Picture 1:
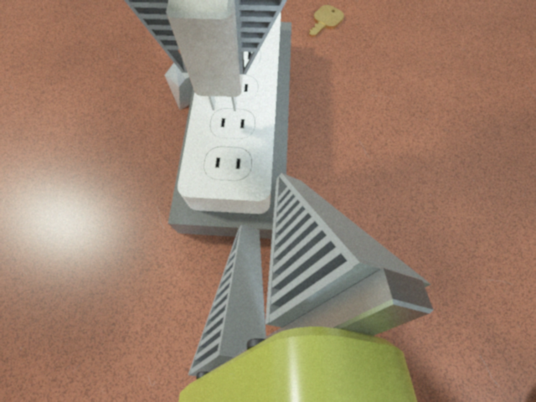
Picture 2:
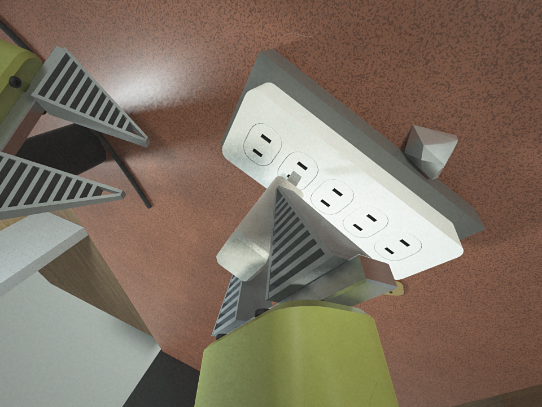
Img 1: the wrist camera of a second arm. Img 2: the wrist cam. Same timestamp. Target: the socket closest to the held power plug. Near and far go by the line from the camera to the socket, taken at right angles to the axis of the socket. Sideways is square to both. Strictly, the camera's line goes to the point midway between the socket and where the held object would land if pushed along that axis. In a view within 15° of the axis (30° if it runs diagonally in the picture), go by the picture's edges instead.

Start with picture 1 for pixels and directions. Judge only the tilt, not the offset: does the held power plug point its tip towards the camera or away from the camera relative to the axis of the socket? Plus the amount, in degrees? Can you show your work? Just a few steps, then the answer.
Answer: Tip at (224, 106)
50 mm back along its center line: (208, 34)
If it were straight, that would be at (210, 31)
The difference has a component of 2.5 px towards the camera
At about 1.66 px/mm, that's 2.5 / 1.66 = 1.5 mm
Its tail end leans asin(1.5 / 50) = 2° that way, so its tip points away from the camera
Answer: away, 2°
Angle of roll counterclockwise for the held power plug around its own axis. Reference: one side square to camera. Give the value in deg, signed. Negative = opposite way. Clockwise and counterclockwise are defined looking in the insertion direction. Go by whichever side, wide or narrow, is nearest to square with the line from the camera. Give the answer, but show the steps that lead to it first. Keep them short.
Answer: Across its tip, its midline runs from (213, 106) to (236, 107)
Square to the camera, that would run from (213, 109) to (236, 104)
So it's rolled about 16° clockwise
Answer: -16
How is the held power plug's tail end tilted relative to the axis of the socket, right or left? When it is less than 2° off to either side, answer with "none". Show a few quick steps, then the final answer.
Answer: Tip at (224, 106)
50 mm back along its center line: (208, 34)
If it were straight, that would be at (210, 31)
The difference has a component of 3.0 px left
At about 2.3 px/mm, that's 3.0 / 2.3 = 1.3 mm
Its tail end leans asin(1.3 / 50) = 1° that way, so its tip points right
Answer: none
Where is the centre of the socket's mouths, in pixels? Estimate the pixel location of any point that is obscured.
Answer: (232, 123)
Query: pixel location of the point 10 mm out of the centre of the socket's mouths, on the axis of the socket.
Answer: (231, 113)
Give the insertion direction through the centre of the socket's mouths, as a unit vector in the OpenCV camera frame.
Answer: [-0.02, 0.36, 0.93]
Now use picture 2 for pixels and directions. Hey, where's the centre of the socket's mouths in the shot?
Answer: (296, 172)
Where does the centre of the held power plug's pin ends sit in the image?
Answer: (291, 181)
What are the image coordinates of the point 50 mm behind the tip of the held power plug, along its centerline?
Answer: (257, 234)
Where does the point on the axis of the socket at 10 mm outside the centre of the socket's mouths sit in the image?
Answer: (292, 179)
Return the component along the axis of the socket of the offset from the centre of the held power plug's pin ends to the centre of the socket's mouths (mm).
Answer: 16.8 mm
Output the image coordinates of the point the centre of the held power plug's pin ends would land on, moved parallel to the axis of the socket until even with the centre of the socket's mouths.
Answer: (298, 168)
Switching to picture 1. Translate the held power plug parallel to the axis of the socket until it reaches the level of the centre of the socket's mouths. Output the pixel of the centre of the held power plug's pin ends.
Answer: (227, 123)
